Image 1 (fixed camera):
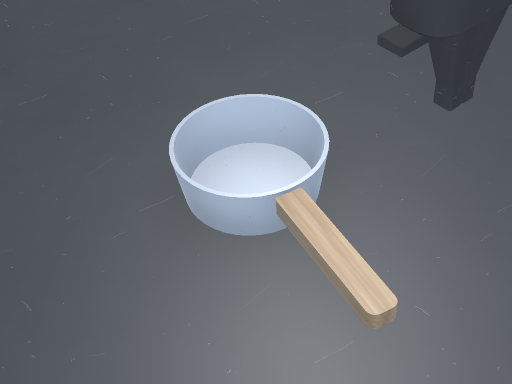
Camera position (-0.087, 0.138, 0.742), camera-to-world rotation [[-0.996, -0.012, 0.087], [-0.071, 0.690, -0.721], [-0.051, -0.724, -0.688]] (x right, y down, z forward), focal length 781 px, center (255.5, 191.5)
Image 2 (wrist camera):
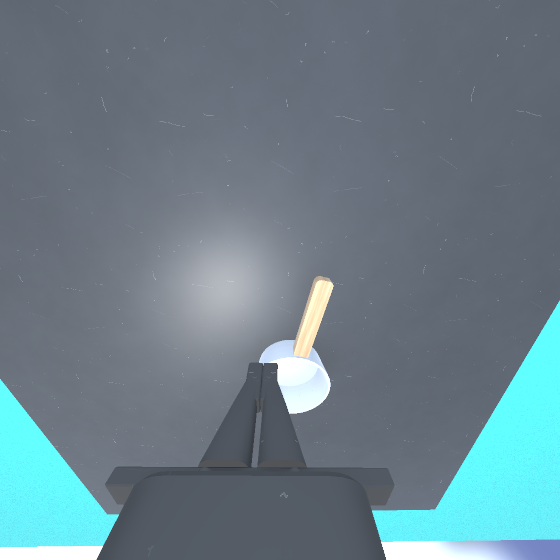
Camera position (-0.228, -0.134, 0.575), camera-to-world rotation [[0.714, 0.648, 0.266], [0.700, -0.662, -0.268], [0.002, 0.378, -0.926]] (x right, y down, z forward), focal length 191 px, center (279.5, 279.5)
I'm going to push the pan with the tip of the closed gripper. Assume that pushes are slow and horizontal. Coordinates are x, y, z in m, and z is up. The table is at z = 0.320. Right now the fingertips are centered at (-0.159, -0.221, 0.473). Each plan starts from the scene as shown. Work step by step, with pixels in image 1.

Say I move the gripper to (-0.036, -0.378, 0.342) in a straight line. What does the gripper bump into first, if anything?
Path of the gripper's tip: (452, 99) to (262, 112)
Height above the table: 0.153 m to 0.022 m
After 0.195 m, a finger hits the pan at (292, 102).
Answer: The pan

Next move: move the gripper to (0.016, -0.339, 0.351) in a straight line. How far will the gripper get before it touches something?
Path of the gripper's tip: (452, 99) to (194, 132)
Height above the table: 0.153 m to 0.031 m
After 0.234 m, a finger hits the pan at (187, 133).
Answer: About 0.234 m

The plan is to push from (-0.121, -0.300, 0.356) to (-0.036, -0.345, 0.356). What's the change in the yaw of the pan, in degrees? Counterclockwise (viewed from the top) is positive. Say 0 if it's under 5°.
Center of mass: (257, 177)
Path: (369, 161) to (259, 123)
Looking along the push, its line passes 0.038 m right of the center of mass.
Pushing on the right turns it counterclockwise.
Answer: 48
